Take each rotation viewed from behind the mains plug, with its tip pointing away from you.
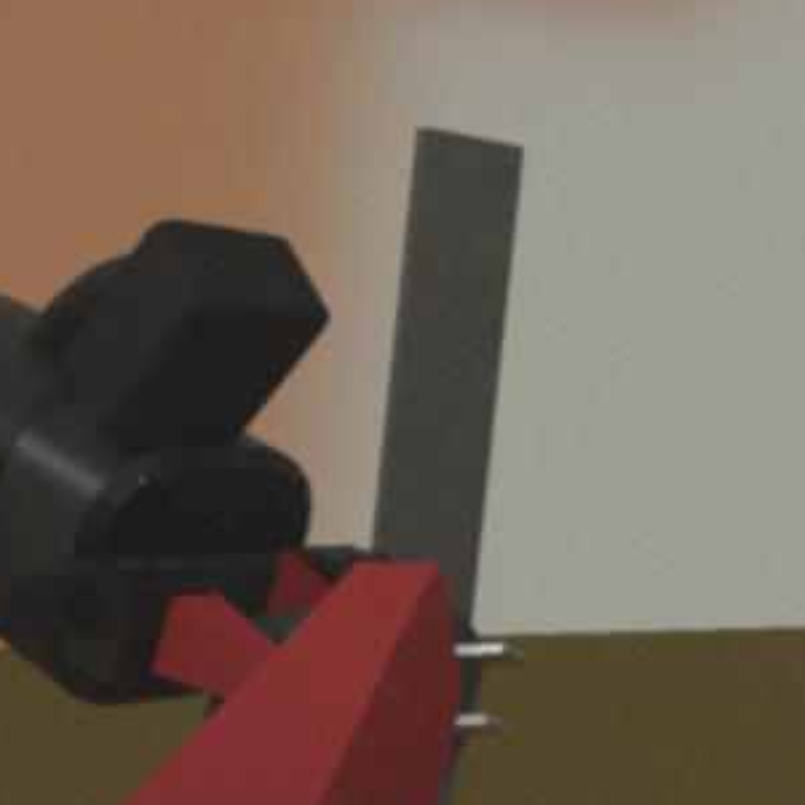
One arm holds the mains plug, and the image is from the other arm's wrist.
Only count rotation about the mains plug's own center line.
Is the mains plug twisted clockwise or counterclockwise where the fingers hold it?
counterclockwise
